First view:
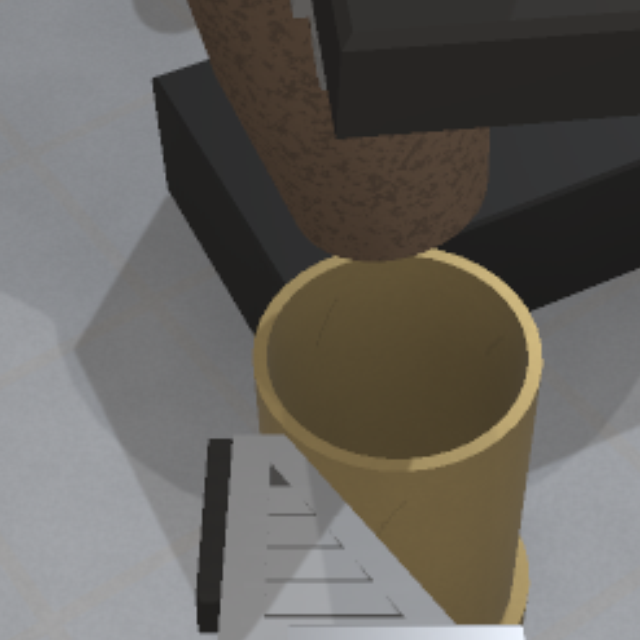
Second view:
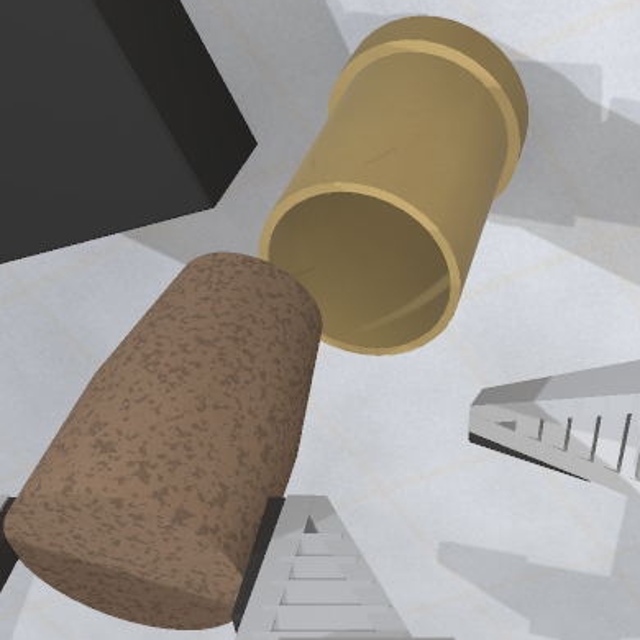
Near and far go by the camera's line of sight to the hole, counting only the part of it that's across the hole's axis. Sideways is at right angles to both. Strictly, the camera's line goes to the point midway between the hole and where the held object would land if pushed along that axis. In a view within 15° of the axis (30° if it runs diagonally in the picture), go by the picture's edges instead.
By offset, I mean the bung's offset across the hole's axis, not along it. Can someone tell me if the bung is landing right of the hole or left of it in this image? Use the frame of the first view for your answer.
It's landing left of it.
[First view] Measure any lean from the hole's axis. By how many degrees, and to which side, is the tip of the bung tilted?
10° to the right
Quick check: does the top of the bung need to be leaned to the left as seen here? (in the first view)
No.
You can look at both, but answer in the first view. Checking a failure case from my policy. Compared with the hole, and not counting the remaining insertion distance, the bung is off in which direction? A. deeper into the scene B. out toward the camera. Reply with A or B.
A
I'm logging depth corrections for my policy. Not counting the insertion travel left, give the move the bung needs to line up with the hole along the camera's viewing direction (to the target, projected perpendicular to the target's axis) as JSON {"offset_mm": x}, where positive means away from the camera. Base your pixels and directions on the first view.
{"offset_mm": -12}
